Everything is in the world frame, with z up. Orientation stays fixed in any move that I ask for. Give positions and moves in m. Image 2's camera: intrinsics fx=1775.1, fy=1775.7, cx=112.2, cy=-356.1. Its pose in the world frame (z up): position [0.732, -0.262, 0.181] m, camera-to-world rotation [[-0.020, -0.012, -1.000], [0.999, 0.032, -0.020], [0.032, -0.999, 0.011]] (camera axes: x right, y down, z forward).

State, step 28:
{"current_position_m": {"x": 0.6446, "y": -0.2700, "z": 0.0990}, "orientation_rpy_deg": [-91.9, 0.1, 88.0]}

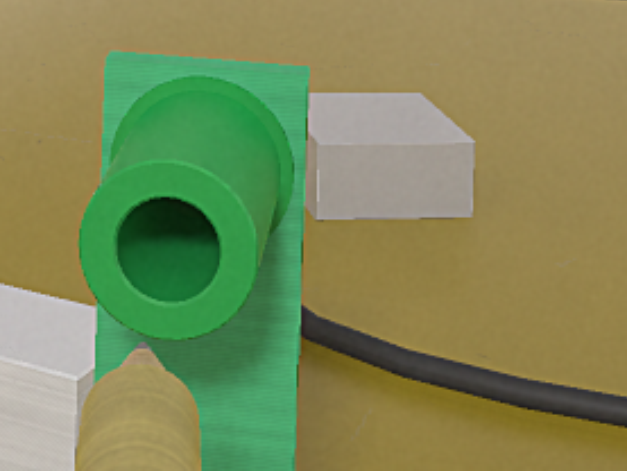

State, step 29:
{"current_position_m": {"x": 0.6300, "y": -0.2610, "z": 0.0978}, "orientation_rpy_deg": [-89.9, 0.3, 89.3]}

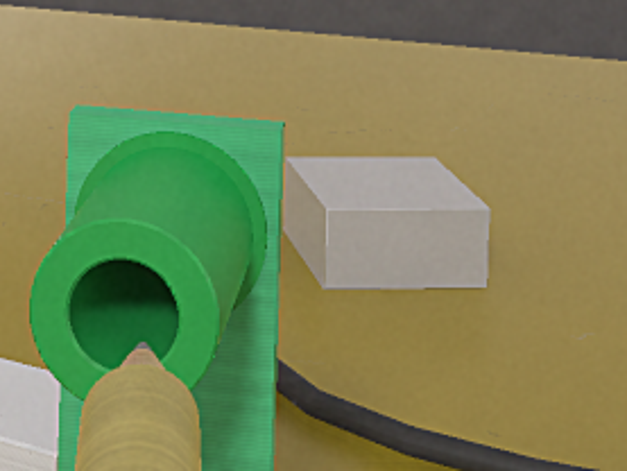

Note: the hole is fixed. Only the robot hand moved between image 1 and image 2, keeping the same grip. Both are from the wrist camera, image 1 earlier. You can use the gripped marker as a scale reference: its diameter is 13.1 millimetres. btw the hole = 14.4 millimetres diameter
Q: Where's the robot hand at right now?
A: {"x": 0.6300, "y": -0.2610, "z": 0.0978}
